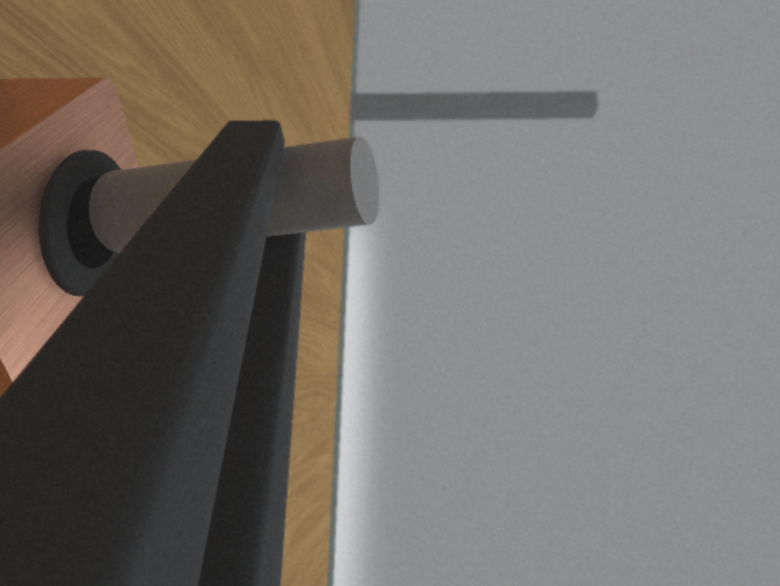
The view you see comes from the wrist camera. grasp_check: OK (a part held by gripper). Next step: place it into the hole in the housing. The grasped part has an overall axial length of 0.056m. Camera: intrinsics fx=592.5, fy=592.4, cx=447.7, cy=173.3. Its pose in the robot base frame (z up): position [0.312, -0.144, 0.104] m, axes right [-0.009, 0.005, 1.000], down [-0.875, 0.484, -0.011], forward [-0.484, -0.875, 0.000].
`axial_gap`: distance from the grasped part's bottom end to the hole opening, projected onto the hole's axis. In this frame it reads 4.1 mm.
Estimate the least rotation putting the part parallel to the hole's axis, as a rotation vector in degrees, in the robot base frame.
[5, -10, 0]
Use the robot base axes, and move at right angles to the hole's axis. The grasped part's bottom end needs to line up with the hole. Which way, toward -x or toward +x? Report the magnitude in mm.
0.9 mm -x
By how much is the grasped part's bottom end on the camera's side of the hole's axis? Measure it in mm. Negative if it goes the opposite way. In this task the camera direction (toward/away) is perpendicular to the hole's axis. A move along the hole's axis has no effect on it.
-2.0
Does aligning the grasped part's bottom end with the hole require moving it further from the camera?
No
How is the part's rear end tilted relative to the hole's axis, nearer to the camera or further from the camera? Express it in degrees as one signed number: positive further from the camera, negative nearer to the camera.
-10
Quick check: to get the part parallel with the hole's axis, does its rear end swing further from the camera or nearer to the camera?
Further
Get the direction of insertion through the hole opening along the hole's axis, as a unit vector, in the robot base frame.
[0.00, 0.00, -1.00]
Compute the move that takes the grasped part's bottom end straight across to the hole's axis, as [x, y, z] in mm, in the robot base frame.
[-0.9, 3.0, 0.0]
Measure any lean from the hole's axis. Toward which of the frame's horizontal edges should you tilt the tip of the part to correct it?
Toward the top edge
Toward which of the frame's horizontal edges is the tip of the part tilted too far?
Toward the bottom edge
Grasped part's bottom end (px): (120, 211)
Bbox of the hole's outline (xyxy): [67, 177, 121, 268]
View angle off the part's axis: 51 deg
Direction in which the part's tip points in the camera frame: [-0.98, 0.12, 0.17]
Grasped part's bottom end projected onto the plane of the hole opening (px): (102, 211)
